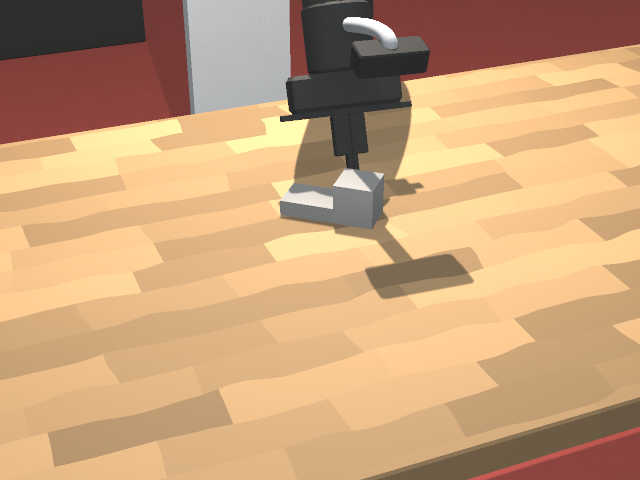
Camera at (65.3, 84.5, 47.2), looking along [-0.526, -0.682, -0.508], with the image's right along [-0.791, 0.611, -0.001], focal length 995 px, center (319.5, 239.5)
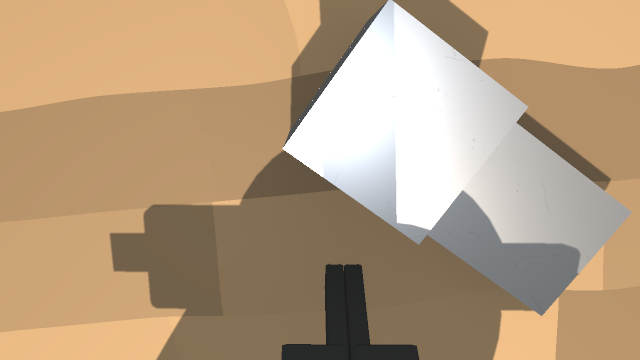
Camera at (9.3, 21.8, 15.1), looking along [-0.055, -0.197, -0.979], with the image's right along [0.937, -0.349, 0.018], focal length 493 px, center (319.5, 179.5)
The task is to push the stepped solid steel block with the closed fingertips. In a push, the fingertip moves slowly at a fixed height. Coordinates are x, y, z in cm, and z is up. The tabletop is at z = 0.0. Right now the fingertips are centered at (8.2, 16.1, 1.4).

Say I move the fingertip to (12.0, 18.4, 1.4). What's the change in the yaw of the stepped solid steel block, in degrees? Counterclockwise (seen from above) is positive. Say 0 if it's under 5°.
20

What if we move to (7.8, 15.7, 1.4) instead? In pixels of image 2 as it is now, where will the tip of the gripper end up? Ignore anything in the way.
(336, 291)

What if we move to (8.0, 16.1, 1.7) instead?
(337, 281)

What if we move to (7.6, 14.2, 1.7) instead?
(346, 343)

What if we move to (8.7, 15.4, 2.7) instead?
(373, 308)
